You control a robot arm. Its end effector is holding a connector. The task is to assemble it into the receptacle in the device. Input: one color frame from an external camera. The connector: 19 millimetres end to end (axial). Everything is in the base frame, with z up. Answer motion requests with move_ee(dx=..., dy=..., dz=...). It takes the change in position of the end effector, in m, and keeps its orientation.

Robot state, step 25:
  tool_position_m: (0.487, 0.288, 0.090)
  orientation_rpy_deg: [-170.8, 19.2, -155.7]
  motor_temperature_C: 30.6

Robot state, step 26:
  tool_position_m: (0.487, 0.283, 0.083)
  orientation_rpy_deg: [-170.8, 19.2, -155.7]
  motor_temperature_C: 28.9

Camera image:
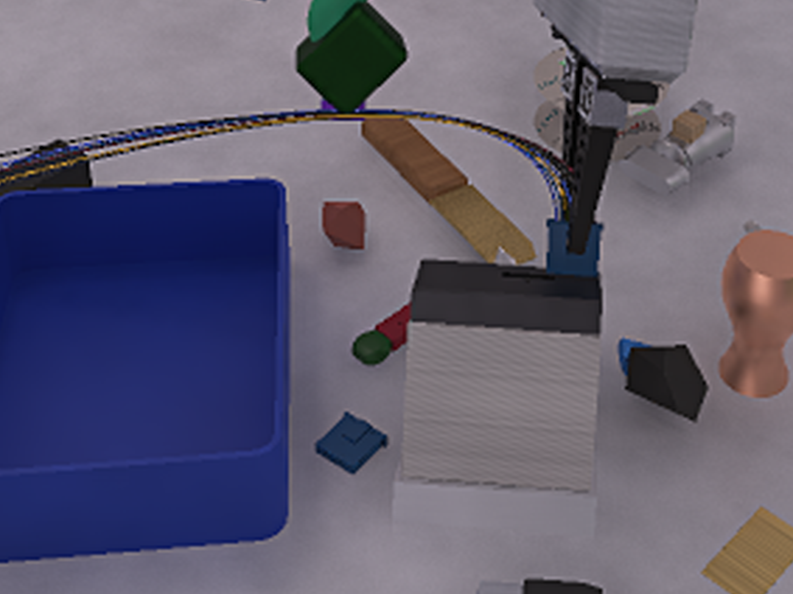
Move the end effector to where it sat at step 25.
move_ee(dx=0.000, dy=0.005, dz=0.007)
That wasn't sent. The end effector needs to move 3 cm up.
move_ee(dx=0.000, dy=0.000, dz=0.030)
